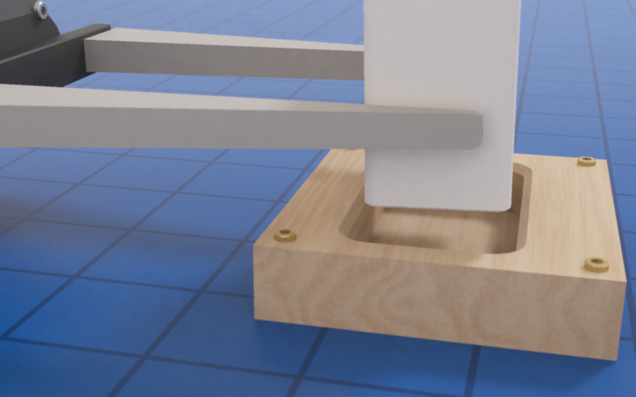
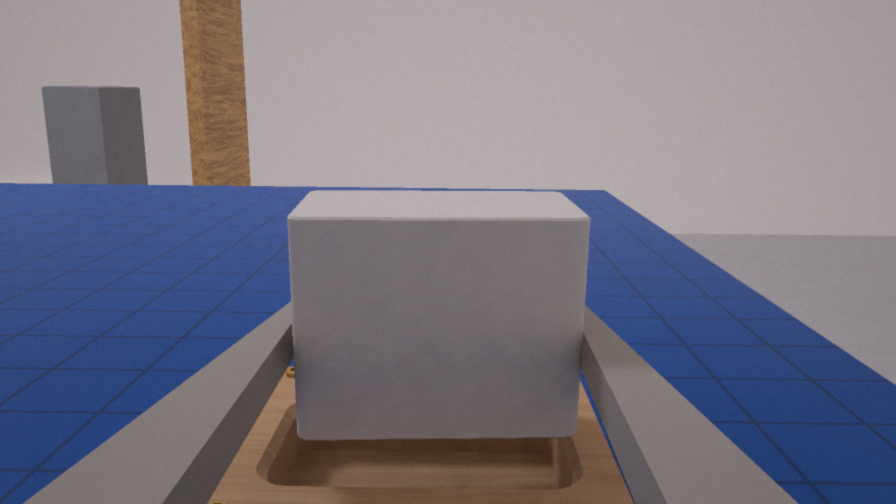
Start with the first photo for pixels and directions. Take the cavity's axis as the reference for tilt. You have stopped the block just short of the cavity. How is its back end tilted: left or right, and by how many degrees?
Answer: Left, 2°

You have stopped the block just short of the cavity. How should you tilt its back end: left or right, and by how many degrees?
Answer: Right, 2°

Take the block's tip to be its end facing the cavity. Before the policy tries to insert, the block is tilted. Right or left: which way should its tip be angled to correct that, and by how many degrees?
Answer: Left, 2 degrees

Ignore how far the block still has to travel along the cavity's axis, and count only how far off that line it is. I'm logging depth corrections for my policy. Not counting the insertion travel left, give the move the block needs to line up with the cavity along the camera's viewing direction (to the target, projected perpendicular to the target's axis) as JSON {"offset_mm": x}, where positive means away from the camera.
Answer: {"offset_mm": 3.1}

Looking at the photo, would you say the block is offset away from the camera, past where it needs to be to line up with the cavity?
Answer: No

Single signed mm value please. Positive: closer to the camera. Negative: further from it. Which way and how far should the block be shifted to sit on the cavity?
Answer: -3.1
